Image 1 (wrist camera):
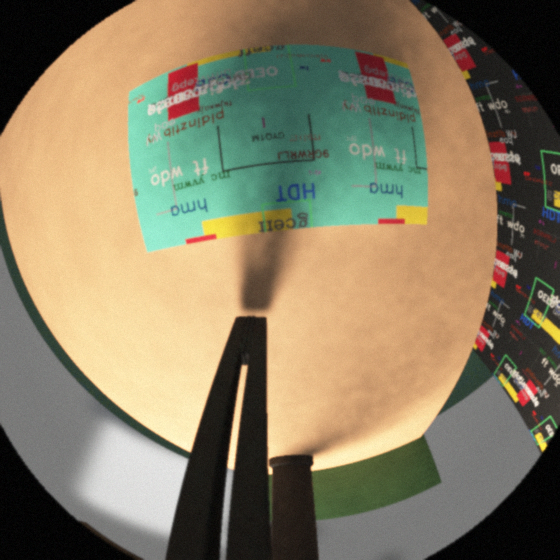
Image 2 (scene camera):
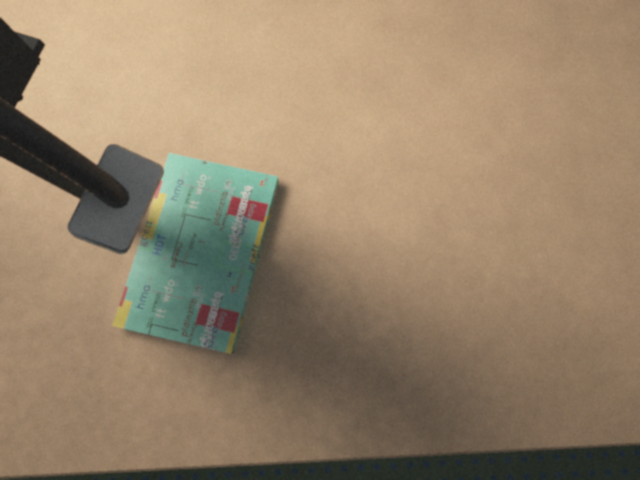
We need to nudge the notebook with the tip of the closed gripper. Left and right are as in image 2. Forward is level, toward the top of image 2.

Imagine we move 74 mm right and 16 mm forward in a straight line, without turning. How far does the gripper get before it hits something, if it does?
About 49 mm
